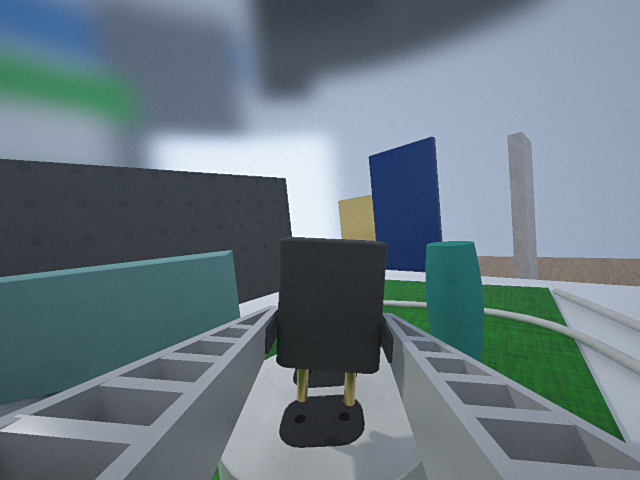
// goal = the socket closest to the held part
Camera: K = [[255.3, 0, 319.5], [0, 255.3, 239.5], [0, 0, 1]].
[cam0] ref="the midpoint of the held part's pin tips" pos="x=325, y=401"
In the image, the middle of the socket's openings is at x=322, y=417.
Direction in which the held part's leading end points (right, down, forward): [-0.05, 1.00, 0.06]
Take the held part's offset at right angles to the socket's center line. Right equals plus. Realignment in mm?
-2.0 mm
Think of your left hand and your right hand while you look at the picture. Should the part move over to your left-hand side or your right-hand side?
It should move over to the left-hand side.
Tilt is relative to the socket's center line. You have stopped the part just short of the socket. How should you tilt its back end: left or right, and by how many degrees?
Left, 8.4°
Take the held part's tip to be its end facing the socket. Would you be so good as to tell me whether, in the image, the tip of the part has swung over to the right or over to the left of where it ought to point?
It has swung 8.4° over to the left.
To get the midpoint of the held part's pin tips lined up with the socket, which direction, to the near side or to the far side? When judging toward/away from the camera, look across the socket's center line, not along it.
Far side
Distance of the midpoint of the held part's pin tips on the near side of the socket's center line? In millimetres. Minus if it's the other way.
5.1
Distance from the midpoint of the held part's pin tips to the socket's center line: 5.5 mm
